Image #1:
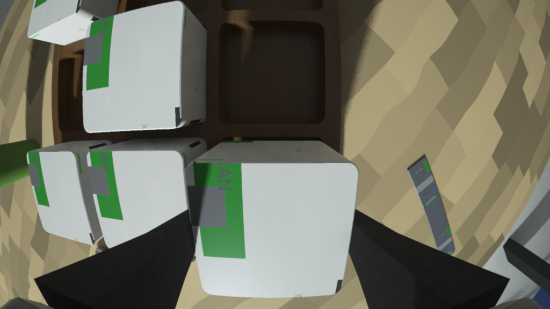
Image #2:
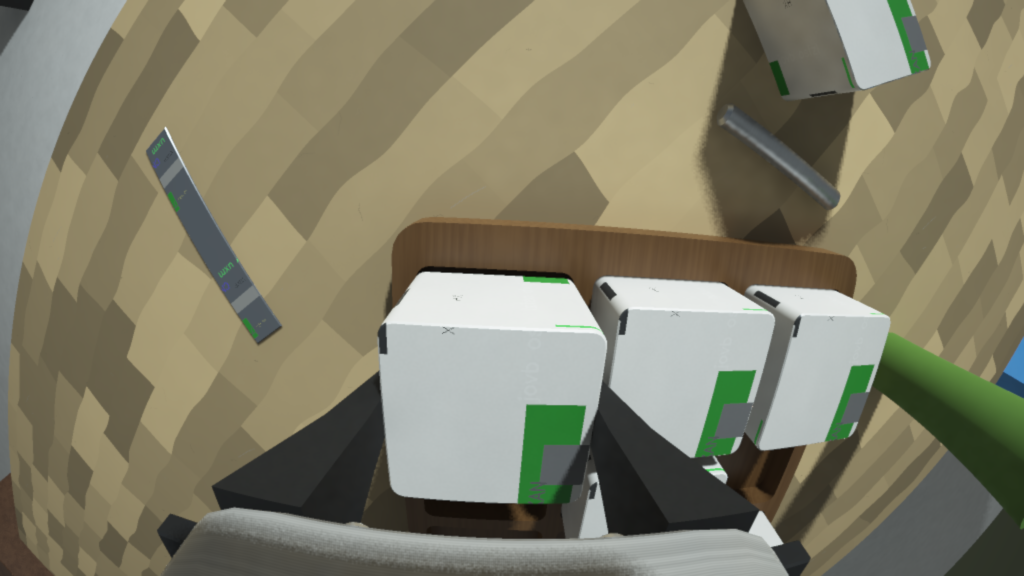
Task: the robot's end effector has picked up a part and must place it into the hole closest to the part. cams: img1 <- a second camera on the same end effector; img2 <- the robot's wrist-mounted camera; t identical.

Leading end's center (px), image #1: (271, 192)
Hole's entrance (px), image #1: (271, 187)
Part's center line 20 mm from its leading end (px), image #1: (271, 207)
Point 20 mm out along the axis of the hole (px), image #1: (272, 201)
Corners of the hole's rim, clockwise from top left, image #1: (218, 137), (324, 137), (318, 231), (224, 231)
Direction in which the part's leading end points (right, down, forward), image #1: [0.00, -0.19, 0.98]
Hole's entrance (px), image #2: (492, 343)
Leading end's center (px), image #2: (491, 350)
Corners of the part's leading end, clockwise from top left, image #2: (414, 271), (576, 278), (560, 417), (417, 410)
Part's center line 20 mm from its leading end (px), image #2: (490, 375)
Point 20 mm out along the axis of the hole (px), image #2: (490, 367)
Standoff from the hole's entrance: 7 mm
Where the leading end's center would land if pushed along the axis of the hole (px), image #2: (492, 342)
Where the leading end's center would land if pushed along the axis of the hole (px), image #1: (271, 188)
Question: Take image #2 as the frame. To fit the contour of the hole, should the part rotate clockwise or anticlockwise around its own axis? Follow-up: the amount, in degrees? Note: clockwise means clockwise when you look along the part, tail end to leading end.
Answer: 0 degrees
